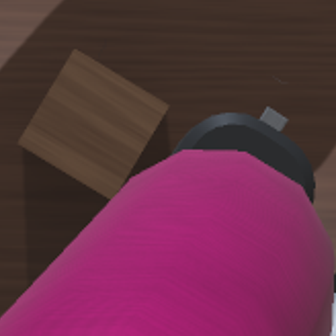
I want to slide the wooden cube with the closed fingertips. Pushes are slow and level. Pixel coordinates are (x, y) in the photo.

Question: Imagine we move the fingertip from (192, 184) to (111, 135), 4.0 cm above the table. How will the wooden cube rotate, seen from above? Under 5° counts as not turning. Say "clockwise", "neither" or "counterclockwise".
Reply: neither
